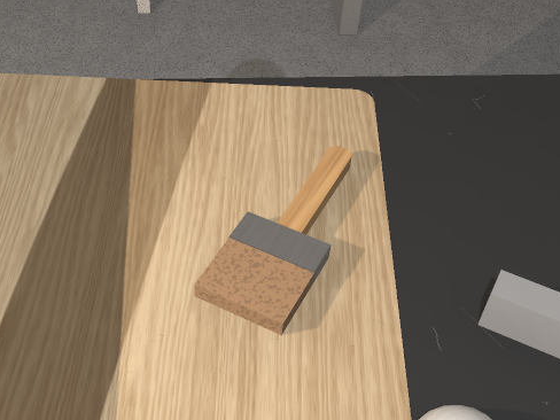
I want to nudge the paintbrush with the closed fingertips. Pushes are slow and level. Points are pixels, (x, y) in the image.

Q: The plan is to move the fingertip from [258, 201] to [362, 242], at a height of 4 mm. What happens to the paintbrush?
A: It slides, and turns clockwise by about 45° (seen from above).
